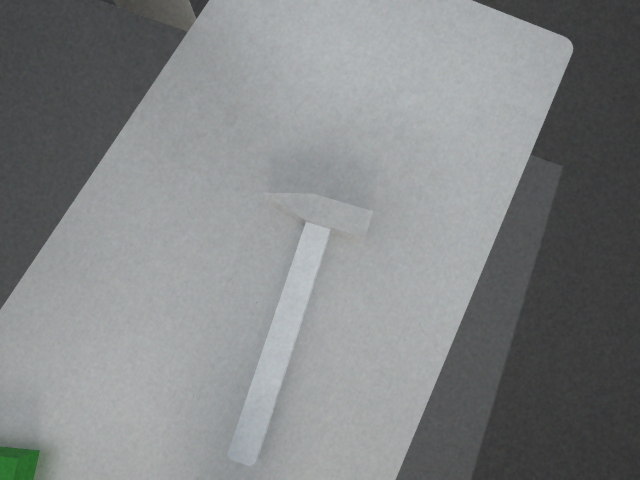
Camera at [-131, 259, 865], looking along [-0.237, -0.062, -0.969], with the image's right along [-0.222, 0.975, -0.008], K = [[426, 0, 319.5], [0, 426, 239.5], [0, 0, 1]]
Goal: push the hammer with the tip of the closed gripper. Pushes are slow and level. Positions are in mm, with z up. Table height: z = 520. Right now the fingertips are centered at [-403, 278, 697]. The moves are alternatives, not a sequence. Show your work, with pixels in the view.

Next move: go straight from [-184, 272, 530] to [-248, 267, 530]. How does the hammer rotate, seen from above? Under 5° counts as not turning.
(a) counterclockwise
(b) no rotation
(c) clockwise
Center of mass: [321, 229]
Path: [354, 283] to [364, 207]
Looking along the push, its line passes 33 mm right of the center of mass.
Pushing on the right turns it counterclockwise.
Answer: a

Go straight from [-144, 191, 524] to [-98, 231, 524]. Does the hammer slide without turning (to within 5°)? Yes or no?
Center of mass: [321, 229]
Path: [243, 310] to [278, 381]
Looking along the push, its line passes 85 mm right of the center of mass.
Pushing on the right turns it counterclockwise.
Answer: No

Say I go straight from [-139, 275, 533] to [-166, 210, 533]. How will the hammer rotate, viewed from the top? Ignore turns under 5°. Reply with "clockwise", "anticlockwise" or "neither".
Center of mass: [321, 229]
Path: [346, 342] to [271, 288]
Looking along the push, its line passes 62 mm left of the center of mass.
Pushing on the left turns it clockwise.
Answer: clockwise

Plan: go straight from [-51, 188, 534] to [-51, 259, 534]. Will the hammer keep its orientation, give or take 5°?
Center of mass: [321, 229]
Path: [202, 437] to [298, 460]
Looking along the push, its line passes 170 mm right of the center of mass.
Pushing on the right turns it counterclockwise.
Answer: No.
